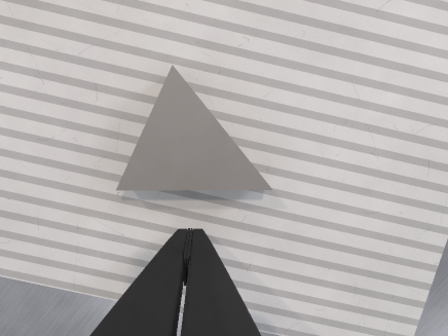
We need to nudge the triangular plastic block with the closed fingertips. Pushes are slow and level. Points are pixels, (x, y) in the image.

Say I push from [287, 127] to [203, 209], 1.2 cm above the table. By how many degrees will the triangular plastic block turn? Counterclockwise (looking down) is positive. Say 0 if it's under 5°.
-53
